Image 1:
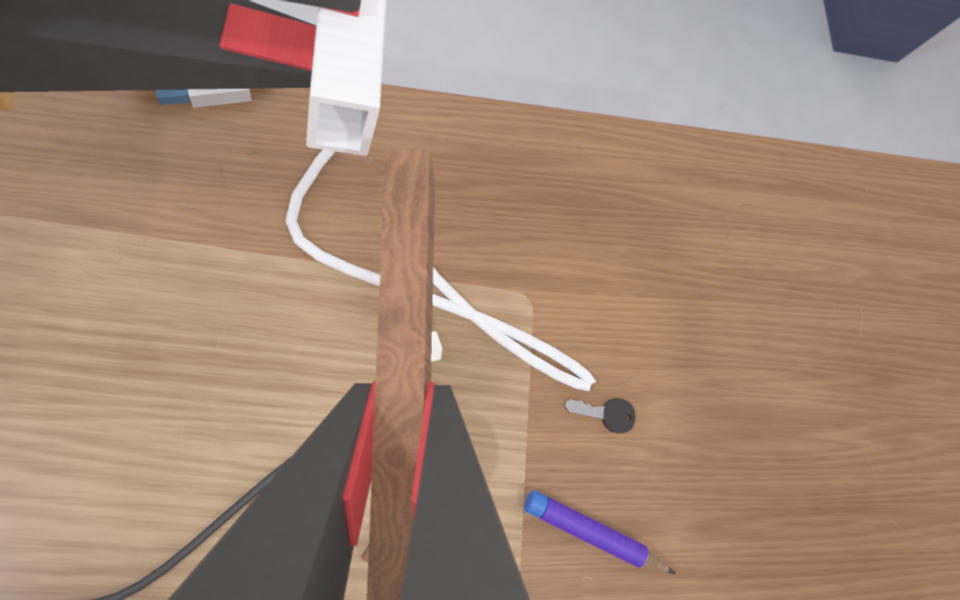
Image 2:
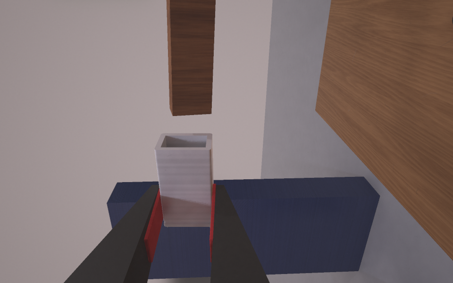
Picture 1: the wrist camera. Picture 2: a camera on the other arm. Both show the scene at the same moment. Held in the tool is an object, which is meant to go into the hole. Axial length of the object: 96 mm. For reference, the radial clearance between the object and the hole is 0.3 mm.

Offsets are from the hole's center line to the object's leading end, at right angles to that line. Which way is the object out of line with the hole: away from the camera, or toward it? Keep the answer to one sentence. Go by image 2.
It is out of line away from the camera.
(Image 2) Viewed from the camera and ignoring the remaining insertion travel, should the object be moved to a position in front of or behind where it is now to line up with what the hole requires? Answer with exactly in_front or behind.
in_front
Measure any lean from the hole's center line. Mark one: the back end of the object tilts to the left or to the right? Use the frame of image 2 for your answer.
right
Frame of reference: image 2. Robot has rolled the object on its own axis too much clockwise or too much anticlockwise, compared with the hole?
anticlockwise
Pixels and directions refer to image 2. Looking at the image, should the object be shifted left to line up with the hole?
Yes
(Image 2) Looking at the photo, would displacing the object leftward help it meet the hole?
Yes
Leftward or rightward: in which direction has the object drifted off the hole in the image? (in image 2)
Rightward
